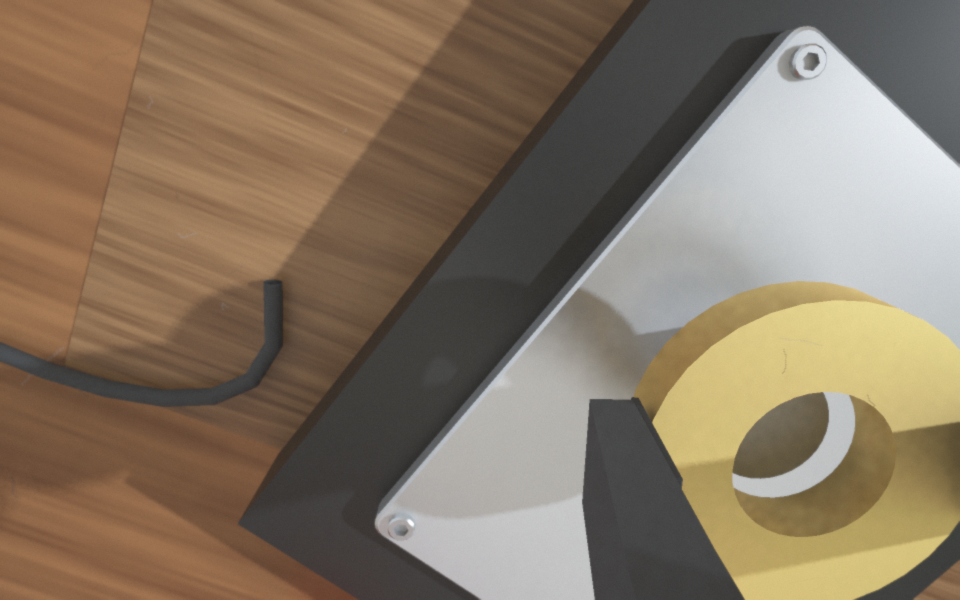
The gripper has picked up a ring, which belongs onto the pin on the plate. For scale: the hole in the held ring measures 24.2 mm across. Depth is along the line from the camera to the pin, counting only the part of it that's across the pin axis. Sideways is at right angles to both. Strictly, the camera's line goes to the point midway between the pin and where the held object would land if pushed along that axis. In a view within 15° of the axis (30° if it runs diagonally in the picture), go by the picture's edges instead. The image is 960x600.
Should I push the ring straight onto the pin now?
Yes. It's lined up and straight, so slide it straight on.
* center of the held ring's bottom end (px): (780, 432)
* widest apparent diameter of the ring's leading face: 324 px
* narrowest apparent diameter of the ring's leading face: 272 px
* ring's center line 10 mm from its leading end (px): (812, 465)
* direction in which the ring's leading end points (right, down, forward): [-0.02, -0.28, 0.96]
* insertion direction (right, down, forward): [0.00, -0.28, 0.96]
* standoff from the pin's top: 5.3 mm
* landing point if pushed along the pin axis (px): (767, 417)
